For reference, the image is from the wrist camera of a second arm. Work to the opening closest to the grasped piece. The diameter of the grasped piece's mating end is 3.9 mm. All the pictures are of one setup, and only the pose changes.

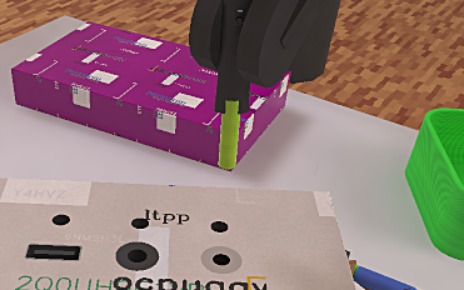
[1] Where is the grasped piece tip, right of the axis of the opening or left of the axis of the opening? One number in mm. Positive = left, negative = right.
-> 0
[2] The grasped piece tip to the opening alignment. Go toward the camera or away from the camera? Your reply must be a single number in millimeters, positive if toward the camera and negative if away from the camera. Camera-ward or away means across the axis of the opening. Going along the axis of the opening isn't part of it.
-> -1

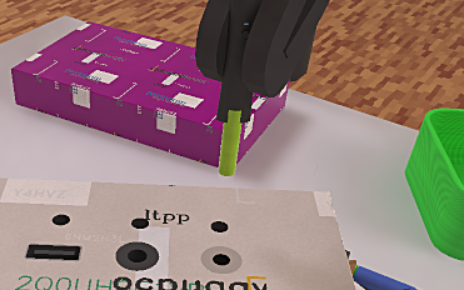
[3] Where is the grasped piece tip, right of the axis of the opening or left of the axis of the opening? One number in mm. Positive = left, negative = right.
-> 0
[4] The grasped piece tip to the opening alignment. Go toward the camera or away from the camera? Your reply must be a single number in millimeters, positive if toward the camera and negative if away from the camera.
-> 0

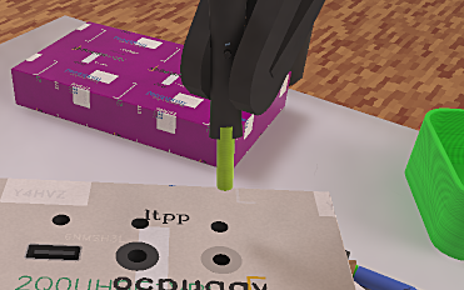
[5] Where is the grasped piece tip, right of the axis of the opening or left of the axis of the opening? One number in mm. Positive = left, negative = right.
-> 0
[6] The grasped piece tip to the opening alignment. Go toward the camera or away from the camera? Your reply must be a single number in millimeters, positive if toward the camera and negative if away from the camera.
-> 0

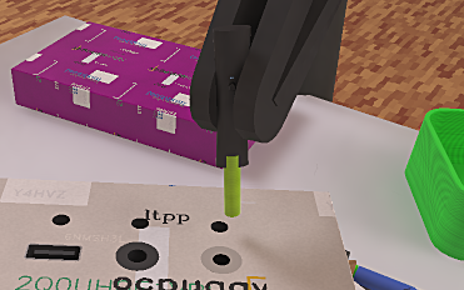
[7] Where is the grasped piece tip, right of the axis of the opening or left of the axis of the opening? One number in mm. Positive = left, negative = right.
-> -3
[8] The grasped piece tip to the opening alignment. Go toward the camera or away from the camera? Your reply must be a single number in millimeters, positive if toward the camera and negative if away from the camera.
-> -1

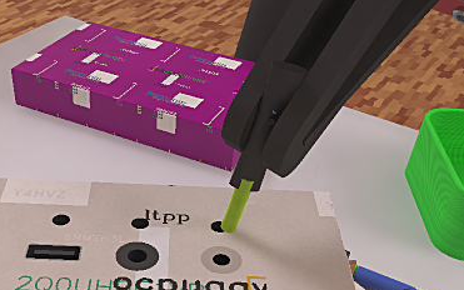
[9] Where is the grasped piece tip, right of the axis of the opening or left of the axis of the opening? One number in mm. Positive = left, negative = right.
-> -2
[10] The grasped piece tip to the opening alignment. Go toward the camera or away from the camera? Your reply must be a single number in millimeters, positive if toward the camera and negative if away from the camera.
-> -1

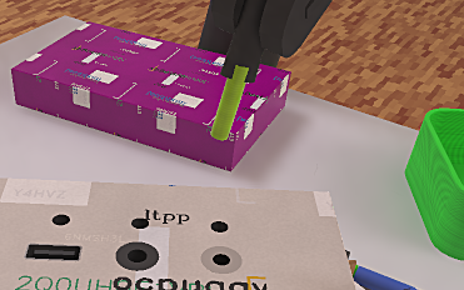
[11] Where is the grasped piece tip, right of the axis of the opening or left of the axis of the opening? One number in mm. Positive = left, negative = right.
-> 3
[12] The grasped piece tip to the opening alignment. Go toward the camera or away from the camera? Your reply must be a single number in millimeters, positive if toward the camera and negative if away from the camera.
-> -2
